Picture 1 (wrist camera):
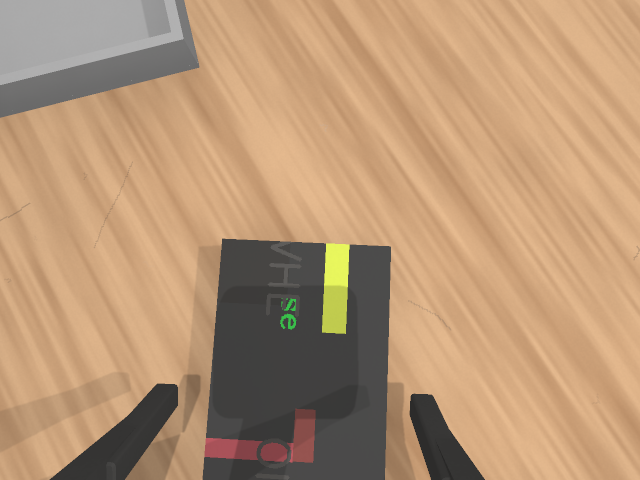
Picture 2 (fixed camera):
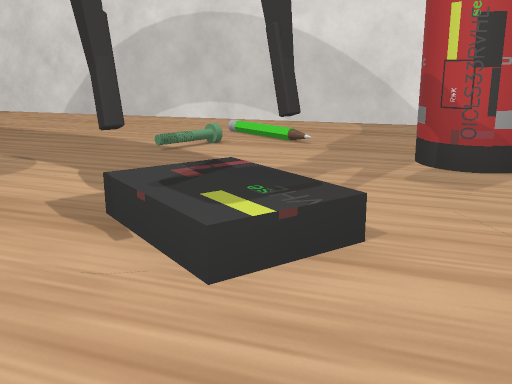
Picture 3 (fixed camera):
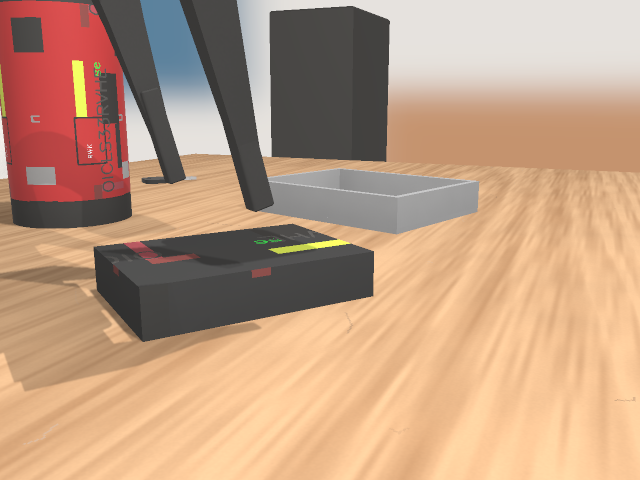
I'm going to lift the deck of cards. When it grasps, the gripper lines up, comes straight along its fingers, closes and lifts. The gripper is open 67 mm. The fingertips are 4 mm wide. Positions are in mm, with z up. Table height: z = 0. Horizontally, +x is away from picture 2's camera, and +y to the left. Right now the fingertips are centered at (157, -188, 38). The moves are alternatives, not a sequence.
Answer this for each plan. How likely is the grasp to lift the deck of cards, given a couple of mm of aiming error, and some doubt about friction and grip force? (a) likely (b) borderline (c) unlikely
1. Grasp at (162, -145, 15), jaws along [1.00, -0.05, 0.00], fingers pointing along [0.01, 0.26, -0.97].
c
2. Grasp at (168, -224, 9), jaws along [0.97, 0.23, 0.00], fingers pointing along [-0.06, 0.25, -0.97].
c
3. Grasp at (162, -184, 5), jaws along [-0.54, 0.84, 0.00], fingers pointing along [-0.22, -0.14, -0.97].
a
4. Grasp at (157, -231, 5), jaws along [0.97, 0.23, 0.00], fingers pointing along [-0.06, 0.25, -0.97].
c
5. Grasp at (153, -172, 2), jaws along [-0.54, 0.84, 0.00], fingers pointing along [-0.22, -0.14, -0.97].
c
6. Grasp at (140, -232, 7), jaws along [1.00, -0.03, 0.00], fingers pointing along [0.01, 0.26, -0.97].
c
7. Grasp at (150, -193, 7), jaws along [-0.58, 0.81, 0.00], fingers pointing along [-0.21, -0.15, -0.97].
a
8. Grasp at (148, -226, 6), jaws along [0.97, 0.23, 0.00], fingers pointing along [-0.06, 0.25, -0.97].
c
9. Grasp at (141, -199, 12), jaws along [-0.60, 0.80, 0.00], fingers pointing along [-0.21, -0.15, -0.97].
a
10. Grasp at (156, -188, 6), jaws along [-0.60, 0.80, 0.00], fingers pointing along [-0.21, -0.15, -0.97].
a
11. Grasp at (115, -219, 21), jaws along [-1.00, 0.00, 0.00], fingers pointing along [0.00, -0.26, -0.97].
c
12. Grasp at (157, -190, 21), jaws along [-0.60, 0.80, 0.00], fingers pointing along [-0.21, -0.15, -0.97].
c
